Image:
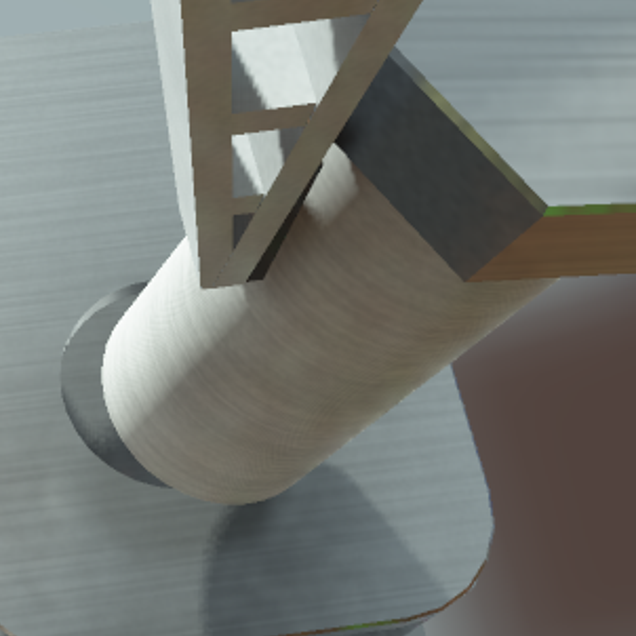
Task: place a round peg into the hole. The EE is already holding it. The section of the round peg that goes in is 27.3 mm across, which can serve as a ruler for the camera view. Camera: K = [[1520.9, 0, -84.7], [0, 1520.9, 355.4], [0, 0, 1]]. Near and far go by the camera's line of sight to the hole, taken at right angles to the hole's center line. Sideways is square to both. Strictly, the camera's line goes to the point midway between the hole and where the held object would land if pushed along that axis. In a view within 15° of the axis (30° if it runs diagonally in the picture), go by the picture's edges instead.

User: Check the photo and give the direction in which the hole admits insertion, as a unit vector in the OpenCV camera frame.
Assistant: [-0.02, 0.39, 0.92]
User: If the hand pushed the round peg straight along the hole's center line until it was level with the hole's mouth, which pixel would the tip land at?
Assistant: (195, 427)
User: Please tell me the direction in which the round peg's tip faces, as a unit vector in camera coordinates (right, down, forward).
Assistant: [-0.22, 0.42, 0.88]
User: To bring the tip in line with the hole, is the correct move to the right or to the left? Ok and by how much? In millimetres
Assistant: 5.0 mm left
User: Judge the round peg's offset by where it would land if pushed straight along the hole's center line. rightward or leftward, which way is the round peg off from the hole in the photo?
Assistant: rightward
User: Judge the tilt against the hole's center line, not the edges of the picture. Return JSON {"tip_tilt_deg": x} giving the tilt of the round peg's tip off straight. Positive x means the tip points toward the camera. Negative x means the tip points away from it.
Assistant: {"tip_tilt_deg": 8}
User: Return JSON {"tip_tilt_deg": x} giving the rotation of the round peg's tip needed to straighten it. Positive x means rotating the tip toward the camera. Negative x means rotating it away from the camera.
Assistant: {"tip_tilt_deg": -8}
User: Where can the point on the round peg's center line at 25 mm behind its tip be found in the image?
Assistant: (313, 293)
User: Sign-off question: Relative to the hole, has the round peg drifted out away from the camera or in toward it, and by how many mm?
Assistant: In toward the camera, 4.2 mm
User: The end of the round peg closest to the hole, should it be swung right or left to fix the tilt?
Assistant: It should be swung right.
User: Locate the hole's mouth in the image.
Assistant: (172, 381)
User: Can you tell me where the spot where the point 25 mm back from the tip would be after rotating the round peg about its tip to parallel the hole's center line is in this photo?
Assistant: (264, 300)
